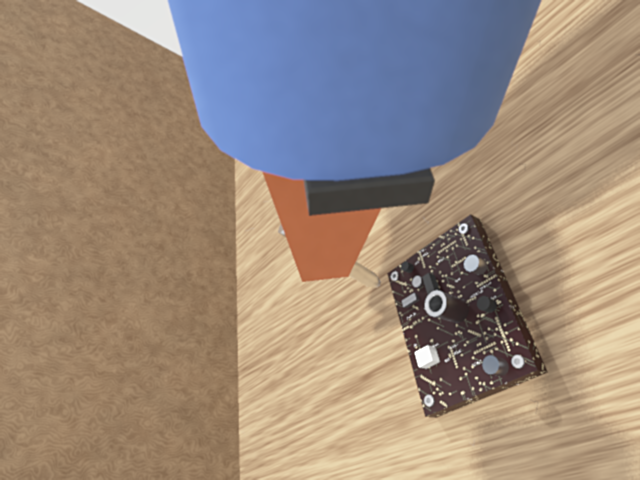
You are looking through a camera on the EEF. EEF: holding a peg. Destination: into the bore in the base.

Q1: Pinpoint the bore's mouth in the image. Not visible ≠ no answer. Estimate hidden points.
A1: (435, 303)
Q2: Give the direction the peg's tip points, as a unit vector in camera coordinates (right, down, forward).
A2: [0.78, 0.49, 0.38]
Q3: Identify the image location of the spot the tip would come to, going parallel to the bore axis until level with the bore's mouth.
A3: (434, 302)
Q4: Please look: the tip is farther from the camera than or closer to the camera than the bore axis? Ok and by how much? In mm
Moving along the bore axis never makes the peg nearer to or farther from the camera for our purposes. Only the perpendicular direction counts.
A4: farther, 0.4 mm
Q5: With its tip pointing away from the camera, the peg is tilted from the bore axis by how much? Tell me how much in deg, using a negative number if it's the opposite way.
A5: -11
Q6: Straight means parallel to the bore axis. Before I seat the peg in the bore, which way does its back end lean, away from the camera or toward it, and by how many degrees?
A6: Away from the camera, by 11 degrees.
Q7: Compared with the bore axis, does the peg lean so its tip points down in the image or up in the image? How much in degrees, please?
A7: down, 12°
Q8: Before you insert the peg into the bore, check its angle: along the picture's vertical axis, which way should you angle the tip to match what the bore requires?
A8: Up
